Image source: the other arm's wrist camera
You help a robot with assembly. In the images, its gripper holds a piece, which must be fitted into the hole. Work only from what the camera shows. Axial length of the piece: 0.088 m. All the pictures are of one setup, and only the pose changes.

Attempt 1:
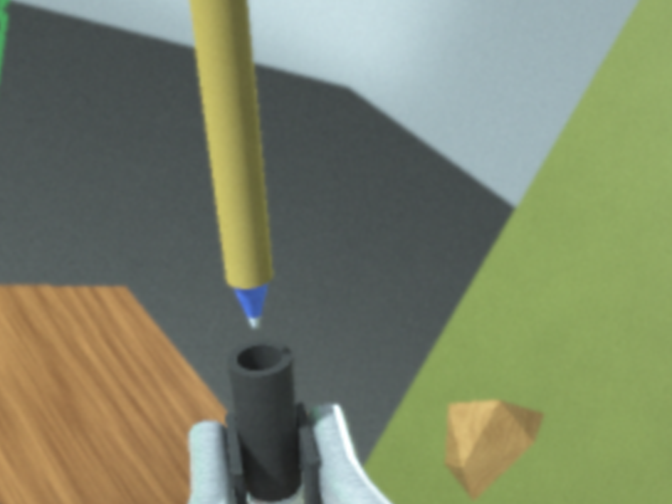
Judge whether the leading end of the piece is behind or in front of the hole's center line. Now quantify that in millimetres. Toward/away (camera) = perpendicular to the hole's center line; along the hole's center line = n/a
1.4 mm in front
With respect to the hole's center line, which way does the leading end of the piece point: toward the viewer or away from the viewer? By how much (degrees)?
0 degrees
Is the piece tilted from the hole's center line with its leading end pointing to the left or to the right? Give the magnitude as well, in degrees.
0 degrees
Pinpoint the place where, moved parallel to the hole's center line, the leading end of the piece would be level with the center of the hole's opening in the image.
(259, 362)

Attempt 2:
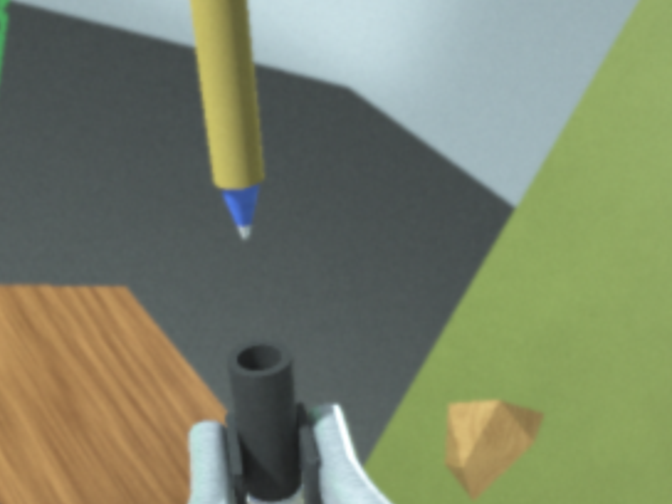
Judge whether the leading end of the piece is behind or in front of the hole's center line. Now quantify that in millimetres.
0.0 mm
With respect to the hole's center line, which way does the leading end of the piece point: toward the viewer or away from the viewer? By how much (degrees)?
0 degrees
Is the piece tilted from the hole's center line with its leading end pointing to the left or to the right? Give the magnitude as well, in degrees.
0 degrees
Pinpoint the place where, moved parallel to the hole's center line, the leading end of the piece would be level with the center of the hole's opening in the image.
(259, 357)

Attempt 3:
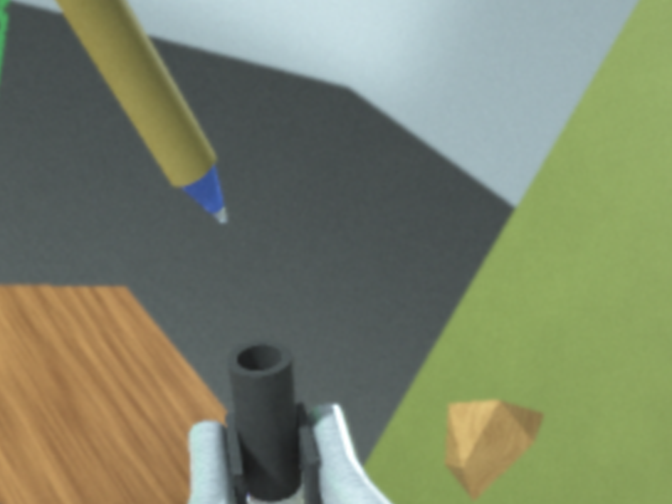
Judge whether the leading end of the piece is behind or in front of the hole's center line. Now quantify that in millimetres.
1.8 mm in front
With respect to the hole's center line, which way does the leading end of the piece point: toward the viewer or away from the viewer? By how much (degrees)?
6 degrees away
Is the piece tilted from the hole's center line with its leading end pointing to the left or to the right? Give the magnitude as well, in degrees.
22 degrees right
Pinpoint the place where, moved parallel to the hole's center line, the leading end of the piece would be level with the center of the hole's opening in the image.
(243, 365)

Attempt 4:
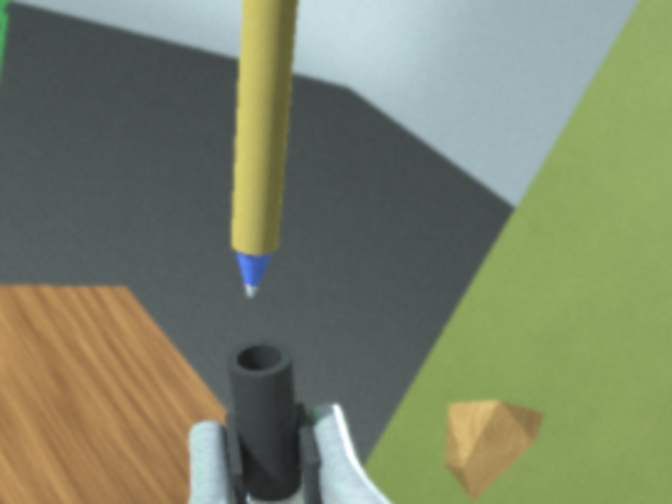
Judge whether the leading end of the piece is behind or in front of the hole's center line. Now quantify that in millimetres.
3.7 mm behind
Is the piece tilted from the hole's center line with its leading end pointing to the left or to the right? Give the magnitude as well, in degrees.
9 degrees left
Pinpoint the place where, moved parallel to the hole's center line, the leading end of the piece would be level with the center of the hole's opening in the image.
(257, 346)
